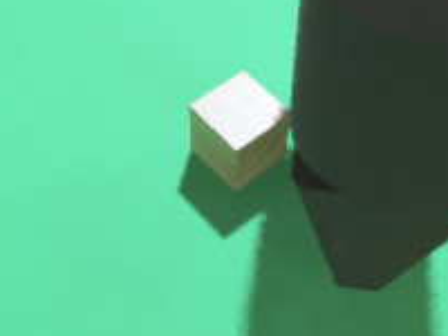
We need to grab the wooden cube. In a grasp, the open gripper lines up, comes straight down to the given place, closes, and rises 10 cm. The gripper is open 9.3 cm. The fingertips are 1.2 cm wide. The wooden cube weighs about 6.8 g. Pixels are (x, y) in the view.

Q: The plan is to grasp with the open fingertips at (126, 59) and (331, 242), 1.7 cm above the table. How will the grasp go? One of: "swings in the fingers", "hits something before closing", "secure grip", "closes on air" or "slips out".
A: secure grip
